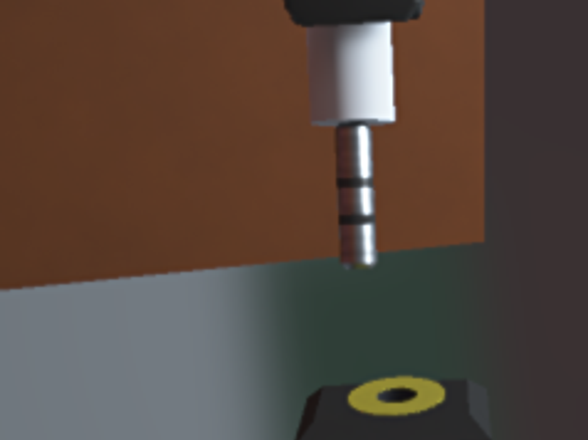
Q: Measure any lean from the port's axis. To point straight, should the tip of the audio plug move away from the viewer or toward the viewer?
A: away
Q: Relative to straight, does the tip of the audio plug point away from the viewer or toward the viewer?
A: toward
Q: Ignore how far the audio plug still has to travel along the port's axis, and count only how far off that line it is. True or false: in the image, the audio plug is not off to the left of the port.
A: False
